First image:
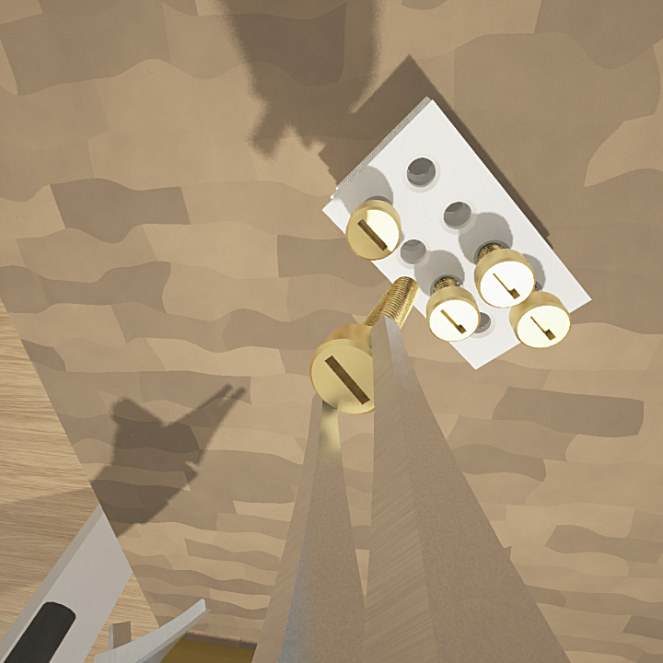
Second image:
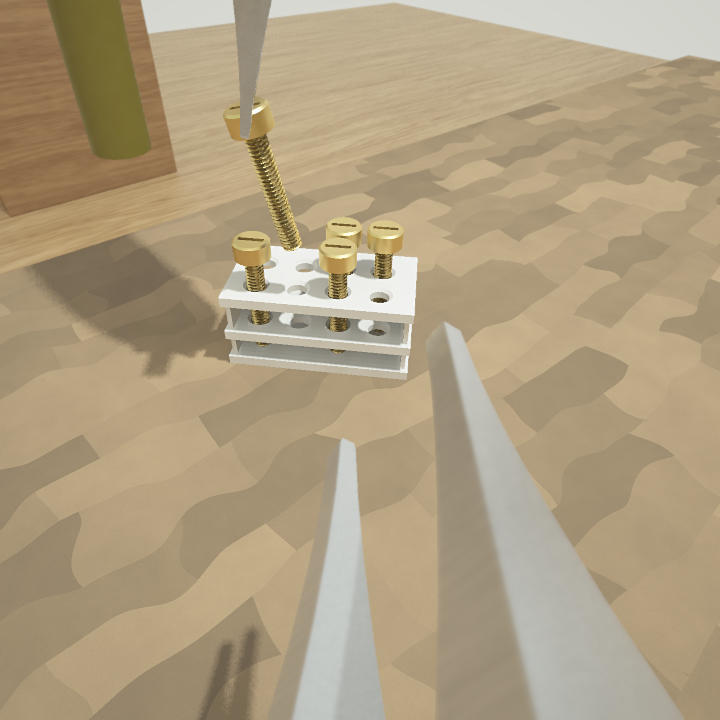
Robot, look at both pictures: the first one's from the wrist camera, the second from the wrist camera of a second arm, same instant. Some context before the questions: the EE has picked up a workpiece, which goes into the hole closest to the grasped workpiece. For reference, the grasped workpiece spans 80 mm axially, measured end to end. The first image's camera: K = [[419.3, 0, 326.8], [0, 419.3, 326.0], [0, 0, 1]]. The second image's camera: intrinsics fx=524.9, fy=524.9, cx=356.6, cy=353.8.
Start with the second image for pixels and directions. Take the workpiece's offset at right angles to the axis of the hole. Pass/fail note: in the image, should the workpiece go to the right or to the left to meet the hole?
To the right
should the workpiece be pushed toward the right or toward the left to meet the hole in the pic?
toward the right
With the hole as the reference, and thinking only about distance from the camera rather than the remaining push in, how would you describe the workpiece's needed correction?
Further from the camera
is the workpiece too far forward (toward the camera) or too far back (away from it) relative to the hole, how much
too far forward, 5.2 mm
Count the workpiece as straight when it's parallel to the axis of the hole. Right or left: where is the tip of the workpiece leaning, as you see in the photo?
right
